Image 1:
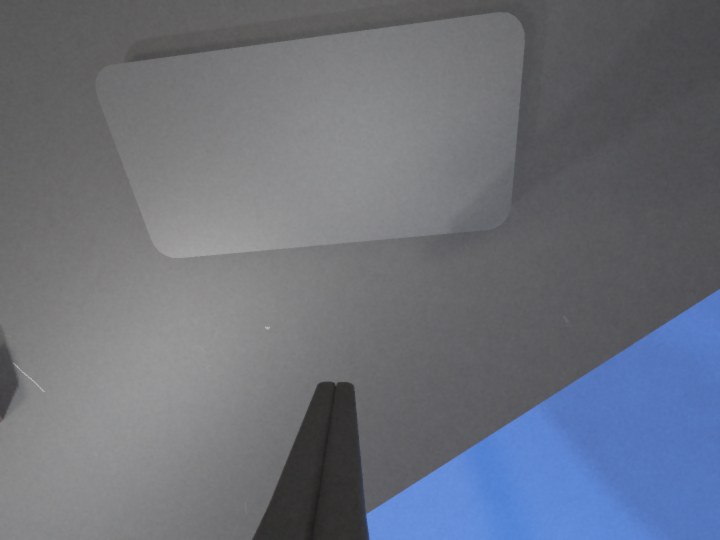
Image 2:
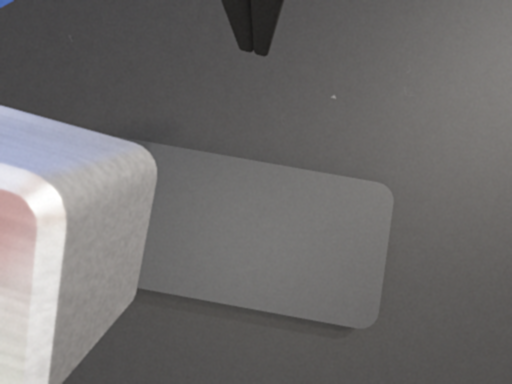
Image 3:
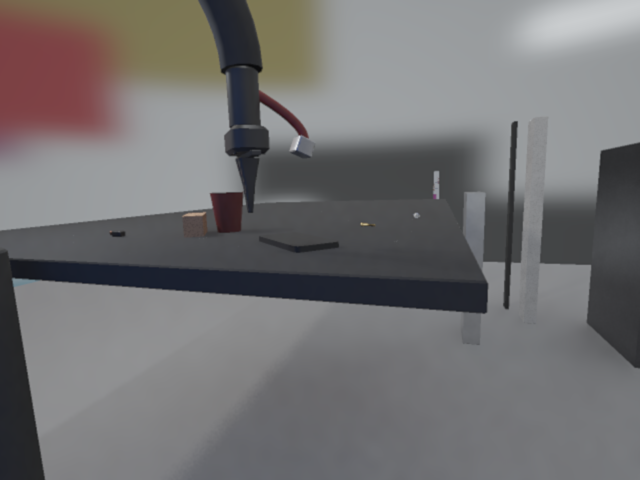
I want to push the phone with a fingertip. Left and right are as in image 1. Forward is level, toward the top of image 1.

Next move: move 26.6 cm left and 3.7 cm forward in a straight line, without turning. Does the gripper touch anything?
Yes
